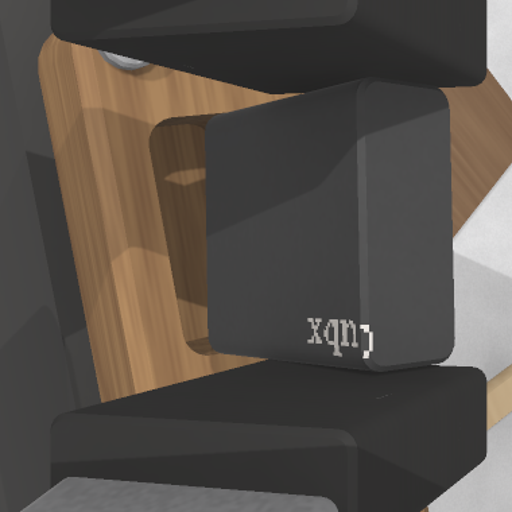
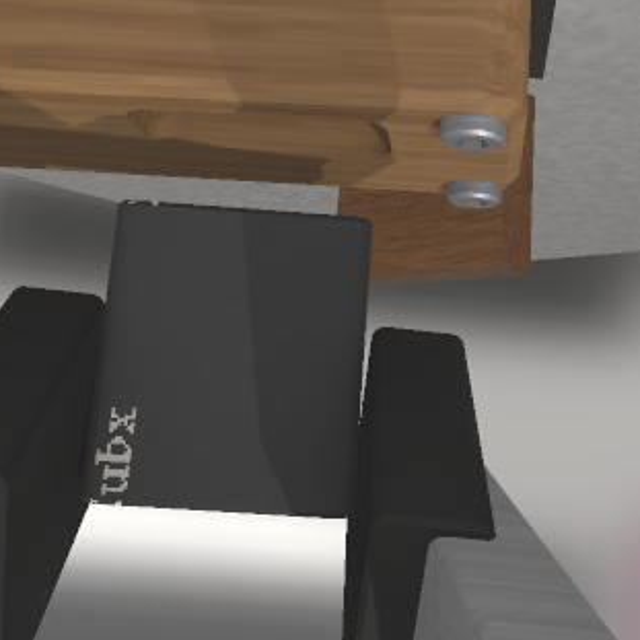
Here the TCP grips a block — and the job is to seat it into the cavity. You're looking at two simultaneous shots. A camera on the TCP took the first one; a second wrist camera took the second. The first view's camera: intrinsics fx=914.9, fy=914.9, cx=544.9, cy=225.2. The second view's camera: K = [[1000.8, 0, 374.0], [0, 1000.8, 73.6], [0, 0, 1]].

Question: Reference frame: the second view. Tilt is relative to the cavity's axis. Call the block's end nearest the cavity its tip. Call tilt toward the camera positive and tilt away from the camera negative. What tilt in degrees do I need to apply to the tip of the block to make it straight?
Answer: -6°
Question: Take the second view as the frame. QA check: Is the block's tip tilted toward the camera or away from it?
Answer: The tip is tilted 6° toward the camera.
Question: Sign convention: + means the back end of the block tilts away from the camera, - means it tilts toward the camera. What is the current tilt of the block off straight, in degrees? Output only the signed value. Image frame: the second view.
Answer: +6
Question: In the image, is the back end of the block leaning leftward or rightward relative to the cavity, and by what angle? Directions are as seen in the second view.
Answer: Rightward, 2°
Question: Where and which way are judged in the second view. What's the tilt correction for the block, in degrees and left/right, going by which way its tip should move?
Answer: 2° right
